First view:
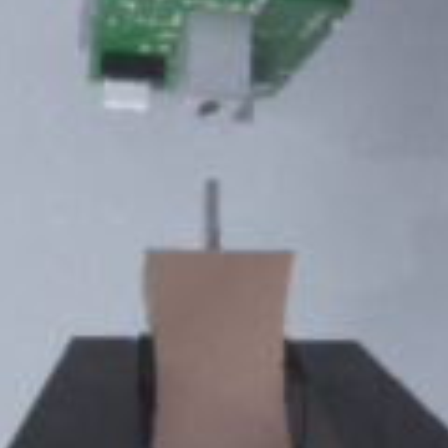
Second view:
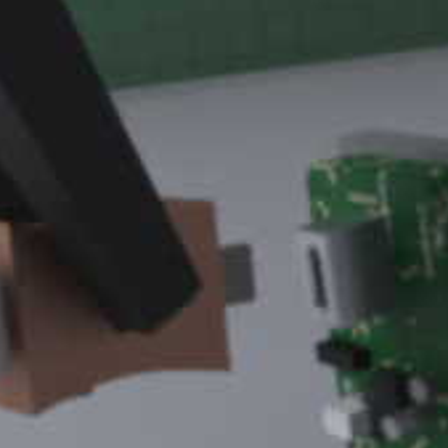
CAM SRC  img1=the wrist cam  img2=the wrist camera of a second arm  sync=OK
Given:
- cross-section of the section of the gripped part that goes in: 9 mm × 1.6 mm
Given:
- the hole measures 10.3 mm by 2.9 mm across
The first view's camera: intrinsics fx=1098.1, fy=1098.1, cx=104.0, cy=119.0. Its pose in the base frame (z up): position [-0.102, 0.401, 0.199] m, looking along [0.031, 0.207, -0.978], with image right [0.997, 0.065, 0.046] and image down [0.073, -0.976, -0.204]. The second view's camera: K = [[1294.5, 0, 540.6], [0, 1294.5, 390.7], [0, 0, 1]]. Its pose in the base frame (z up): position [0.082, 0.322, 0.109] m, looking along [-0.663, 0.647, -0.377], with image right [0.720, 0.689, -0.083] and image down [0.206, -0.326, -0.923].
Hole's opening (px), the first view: (209, 110)
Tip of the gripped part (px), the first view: (210, 188)
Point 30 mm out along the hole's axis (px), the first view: (199, 330)
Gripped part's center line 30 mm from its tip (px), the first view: (214, 421)
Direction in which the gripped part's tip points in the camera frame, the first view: [0.02, -0.94, 0.34]
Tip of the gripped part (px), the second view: (250, 272)
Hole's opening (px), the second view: (316, 279)
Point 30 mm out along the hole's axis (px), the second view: (147, 336)
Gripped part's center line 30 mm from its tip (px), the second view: (65, 302)
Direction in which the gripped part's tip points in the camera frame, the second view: [0.66, -0.20, 0.72]
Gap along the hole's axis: 11.5 mm
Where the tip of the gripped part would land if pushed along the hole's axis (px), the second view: (312, 252)
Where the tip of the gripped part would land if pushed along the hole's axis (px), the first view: (213, 103)
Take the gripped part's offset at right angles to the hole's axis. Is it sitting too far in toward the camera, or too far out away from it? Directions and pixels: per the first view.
Too far in toward the camera
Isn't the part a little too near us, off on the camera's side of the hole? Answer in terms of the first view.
Yes
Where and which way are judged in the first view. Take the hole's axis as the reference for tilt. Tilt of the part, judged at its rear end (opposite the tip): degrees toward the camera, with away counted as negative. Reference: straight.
8°
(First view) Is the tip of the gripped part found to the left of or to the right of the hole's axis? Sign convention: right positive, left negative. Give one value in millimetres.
0.5
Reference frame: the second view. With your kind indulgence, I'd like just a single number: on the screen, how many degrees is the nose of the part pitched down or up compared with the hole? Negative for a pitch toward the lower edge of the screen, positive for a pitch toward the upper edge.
-7°
